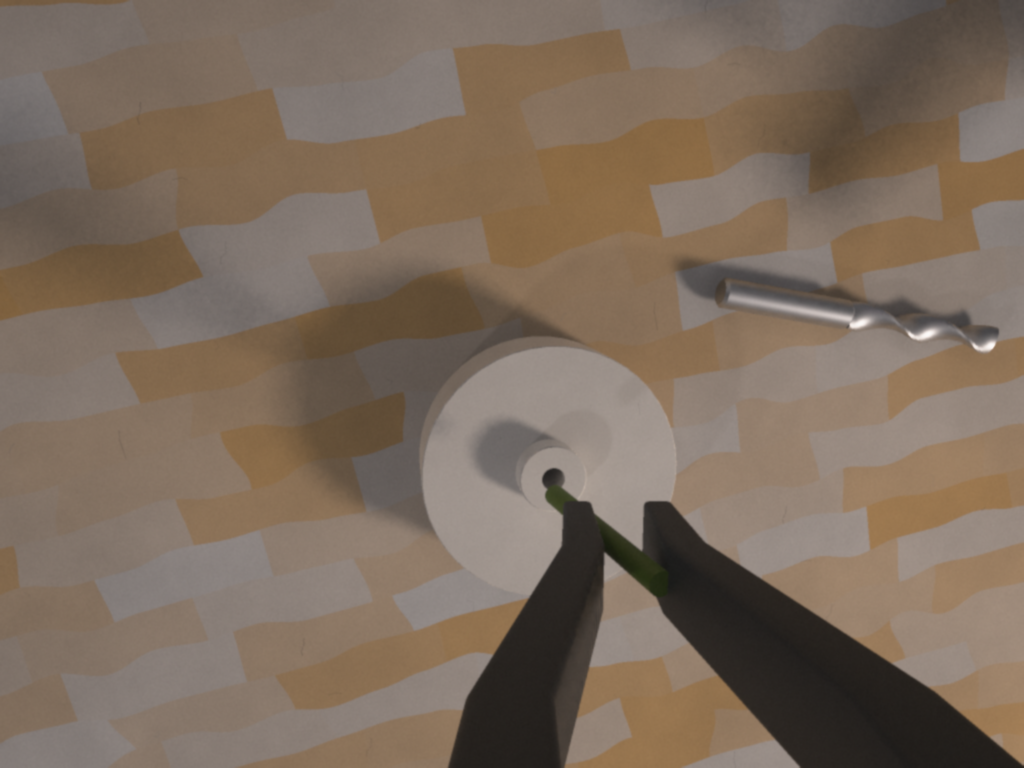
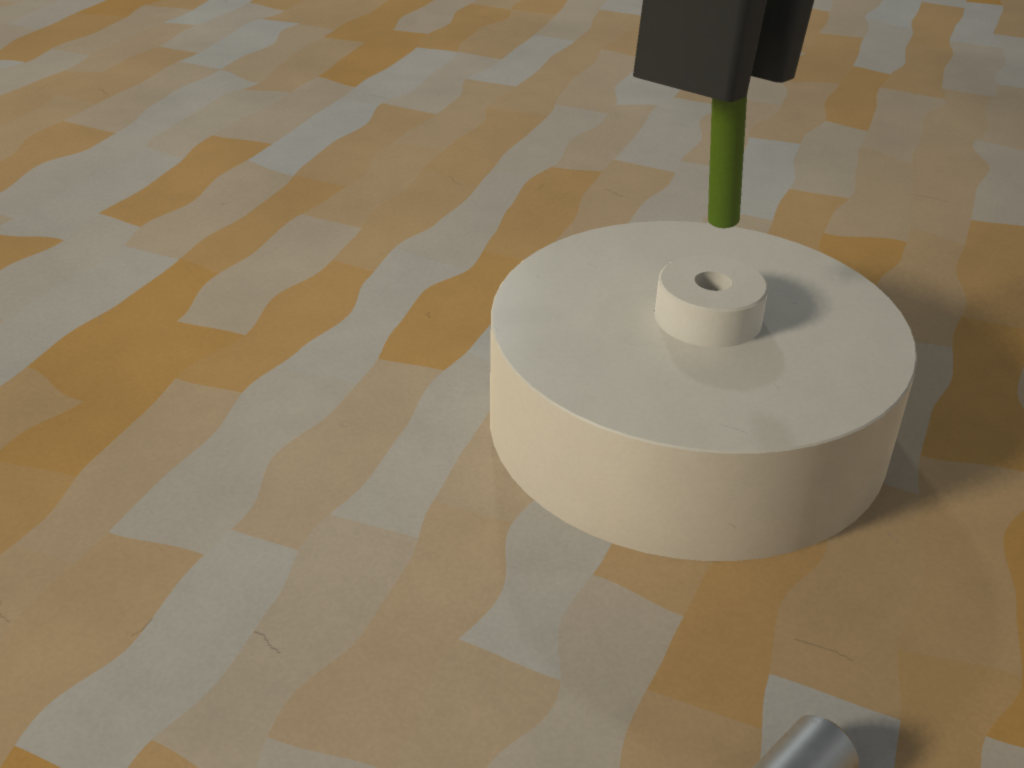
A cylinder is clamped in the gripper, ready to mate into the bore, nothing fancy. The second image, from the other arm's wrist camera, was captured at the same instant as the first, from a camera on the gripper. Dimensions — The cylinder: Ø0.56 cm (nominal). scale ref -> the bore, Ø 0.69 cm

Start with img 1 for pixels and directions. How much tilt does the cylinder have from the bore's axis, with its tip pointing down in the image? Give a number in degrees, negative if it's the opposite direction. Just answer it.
-1
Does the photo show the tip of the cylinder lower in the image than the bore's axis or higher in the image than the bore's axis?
lower
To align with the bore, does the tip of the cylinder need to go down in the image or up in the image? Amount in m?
0.0006 m up
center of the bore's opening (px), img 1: [553, 479]
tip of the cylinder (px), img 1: [554, 494]
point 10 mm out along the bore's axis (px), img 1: [560, 490]
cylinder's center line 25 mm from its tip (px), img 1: [593, 527]
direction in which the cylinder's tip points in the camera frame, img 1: [-0.33, -0.18, 0.93]
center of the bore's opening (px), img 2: [713, 281]
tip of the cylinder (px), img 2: [723, 218]
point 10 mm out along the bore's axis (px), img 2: [720, 232]
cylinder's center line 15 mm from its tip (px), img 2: [727, 146]
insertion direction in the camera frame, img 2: [-0.02, 0.81, 0.58]
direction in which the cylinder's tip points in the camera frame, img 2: [0.10, 0.72, 0.69]
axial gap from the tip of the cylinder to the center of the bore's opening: 0.0117 m
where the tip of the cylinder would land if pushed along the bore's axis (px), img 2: [715, 275]
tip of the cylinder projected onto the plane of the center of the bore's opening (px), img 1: [546, 481]
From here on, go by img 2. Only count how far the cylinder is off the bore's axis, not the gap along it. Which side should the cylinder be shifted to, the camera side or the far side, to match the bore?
The camera side, 2.2 mm.
